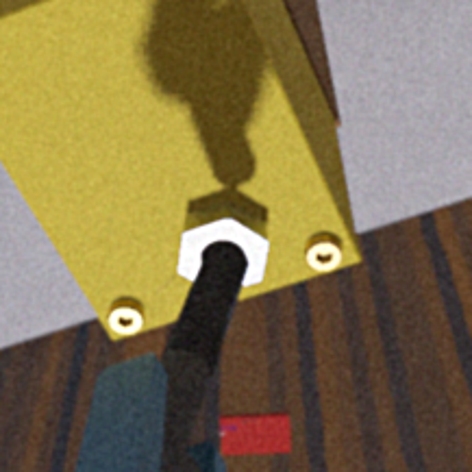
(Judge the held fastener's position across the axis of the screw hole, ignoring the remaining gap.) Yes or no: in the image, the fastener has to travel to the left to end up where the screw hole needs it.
Yes
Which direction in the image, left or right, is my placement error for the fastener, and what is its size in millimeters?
Right, 1 mm
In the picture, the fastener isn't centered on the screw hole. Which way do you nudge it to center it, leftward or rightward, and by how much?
Leftward, 1 mm
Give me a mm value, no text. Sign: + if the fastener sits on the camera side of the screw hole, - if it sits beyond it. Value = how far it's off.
7
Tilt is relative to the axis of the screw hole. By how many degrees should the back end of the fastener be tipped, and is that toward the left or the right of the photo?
15°, toward the right.
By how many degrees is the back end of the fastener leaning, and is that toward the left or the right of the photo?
15°, toward the left.
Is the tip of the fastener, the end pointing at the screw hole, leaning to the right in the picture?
Yes
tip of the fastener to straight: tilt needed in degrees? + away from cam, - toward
+4°
